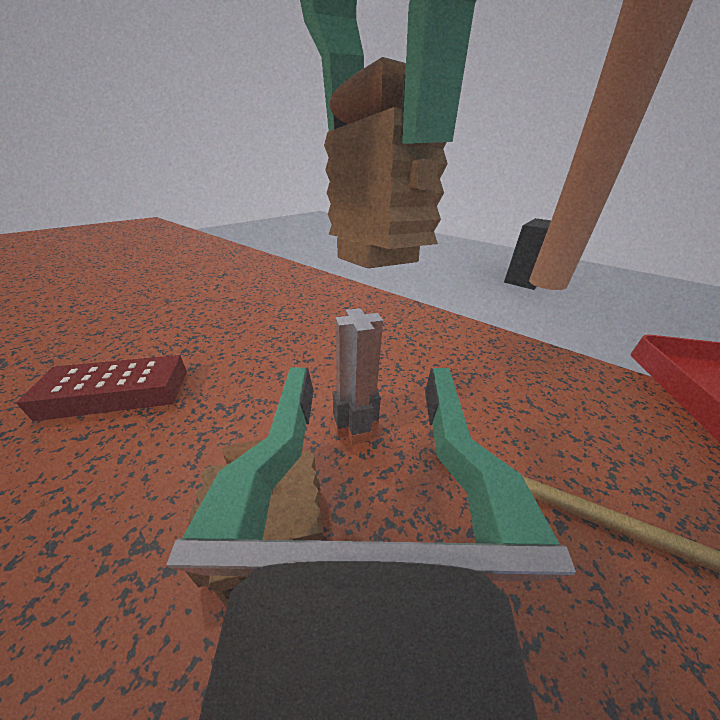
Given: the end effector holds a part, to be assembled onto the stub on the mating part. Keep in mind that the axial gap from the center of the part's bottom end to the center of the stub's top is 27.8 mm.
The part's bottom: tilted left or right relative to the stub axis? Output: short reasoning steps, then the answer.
Bottom at [377, 259]
50 mm back along its center line: [380, 122]
If it were straight, that would be at [386, 120]
The difference has a component of 5.3 px left
At about 2.7 px/mm, that's 5.3 / 2.7 = 2.0 mm
Its top leans asin(2.0 / 50) = 2° that way, so its bottom points right
So: right
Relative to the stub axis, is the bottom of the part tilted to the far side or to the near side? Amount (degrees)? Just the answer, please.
near side, 6°
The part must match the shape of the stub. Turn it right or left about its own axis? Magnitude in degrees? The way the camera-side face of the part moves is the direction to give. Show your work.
Across its bottom, its midline runs from [350, 262] to [401, 256]
Matched to the stub, that would run from [347, 261] to [405, 258]
So it's rolled about 14° right
So: left, 14°
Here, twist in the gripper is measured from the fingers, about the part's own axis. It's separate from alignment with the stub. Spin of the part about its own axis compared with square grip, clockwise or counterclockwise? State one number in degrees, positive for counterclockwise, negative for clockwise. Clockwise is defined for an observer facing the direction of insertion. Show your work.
Across its bottom, its midline runs from [350, 262] to [401, 256]
Square in the fingers, that would run from [349, 262] to [402, 257]
So it's rolled about 2° counterclockwise
So: 2
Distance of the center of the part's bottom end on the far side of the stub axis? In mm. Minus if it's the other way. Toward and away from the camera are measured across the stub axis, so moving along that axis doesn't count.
6.2
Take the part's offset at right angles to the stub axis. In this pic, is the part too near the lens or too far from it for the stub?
Too far
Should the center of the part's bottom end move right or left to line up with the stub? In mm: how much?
left, 7.1 mm
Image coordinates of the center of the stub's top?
[359, 318]
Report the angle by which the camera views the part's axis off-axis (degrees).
80°
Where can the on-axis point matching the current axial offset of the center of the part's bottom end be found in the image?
[361, 263]
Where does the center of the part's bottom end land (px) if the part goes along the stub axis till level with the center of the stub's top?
[373, 314]
